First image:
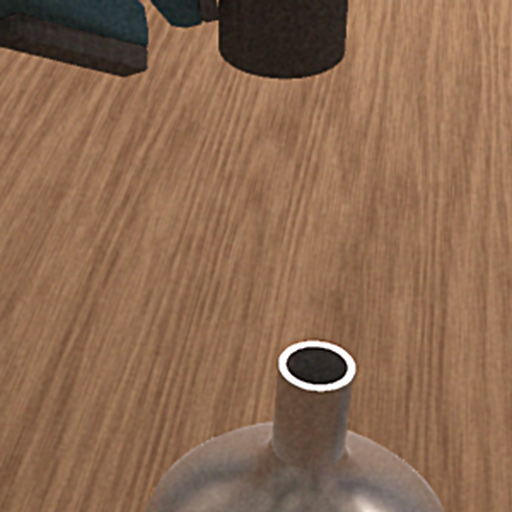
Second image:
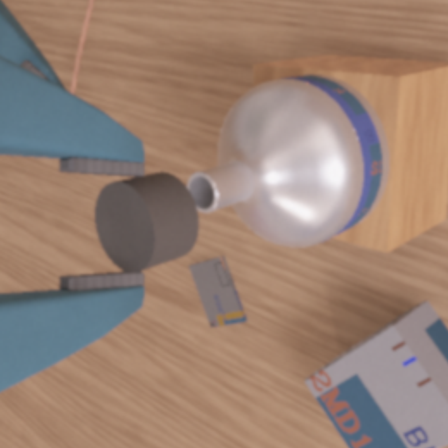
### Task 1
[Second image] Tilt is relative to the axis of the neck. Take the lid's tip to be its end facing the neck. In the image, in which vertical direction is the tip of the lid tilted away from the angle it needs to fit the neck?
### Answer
Down

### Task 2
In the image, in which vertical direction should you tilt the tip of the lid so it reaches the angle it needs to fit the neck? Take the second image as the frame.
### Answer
Up

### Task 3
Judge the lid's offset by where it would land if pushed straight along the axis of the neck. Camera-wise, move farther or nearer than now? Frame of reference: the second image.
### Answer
Farther
